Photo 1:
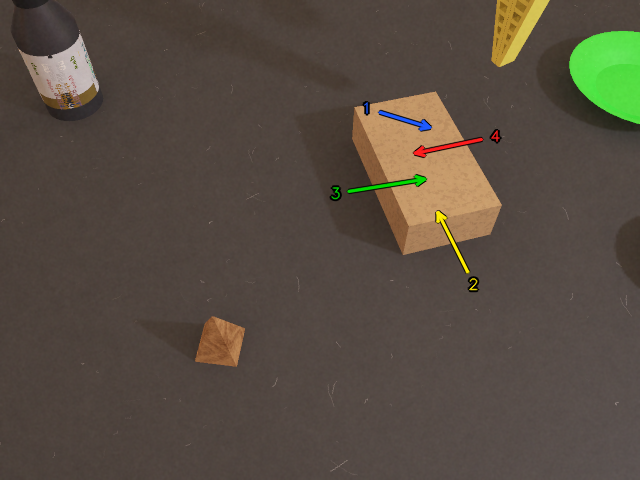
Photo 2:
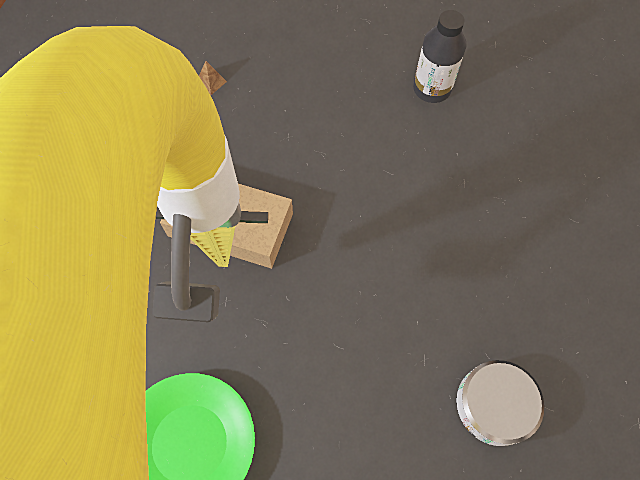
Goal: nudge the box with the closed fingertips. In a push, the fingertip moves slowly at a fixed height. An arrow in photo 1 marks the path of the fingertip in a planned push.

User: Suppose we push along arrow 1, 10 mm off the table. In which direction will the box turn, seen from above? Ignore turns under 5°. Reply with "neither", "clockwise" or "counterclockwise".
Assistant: clockwise

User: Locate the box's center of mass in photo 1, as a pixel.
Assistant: [420, 168]
